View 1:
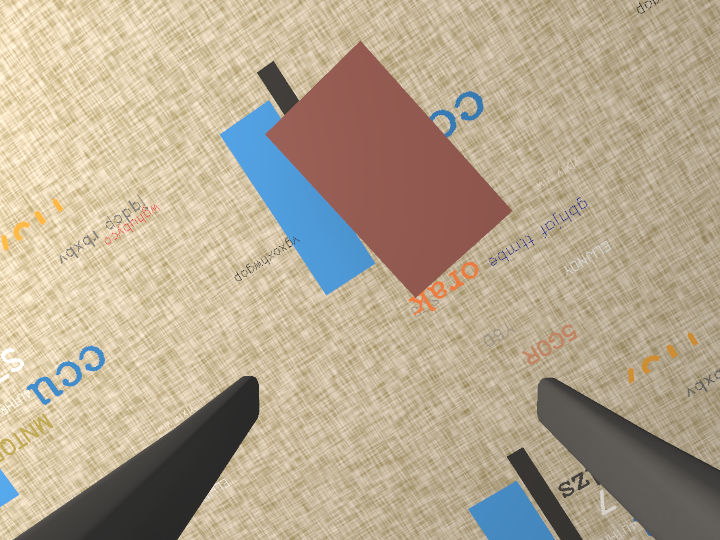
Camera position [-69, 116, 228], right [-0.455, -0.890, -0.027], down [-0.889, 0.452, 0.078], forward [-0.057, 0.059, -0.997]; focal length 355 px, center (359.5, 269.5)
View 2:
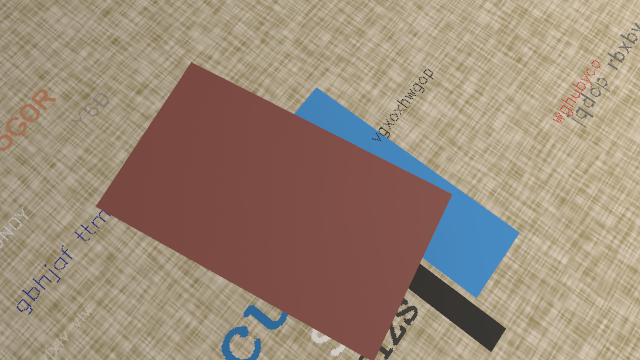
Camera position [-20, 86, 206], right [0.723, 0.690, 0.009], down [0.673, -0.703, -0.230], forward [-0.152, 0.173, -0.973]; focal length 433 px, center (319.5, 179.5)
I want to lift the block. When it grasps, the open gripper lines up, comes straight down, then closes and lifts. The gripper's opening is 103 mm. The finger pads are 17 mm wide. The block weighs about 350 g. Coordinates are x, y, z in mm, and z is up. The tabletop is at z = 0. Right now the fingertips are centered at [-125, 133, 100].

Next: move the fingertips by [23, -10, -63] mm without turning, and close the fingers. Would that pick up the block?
No.

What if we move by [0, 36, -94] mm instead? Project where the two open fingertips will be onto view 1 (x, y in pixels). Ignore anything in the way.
[255, 357] and [415, 358]

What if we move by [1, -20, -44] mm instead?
[321, 339] and [532, 340]

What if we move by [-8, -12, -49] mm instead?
[316, 358] and [520, 359]

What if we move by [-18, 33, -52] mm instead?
[251, 411] and [447, 412]
